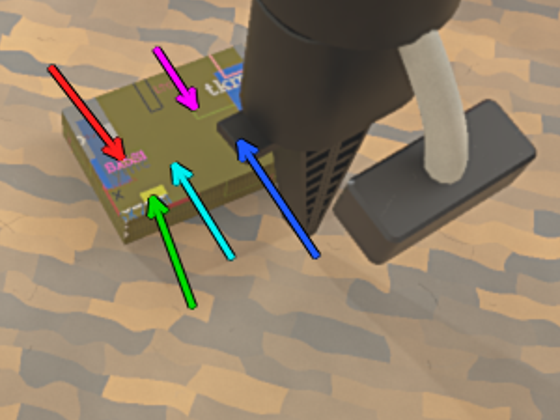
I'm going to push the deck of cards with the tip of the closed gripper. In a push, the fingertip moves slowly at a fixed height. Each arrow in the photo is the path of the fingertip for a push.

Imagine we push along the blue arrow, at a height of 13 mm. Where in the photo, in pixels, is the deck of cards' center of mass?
(185, 139)

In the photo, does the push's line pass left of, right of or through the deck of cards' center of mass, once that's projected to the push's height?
Right of it

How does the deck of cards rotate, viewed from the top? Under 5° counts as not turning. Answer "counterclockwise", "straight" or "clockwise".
counterclockwise
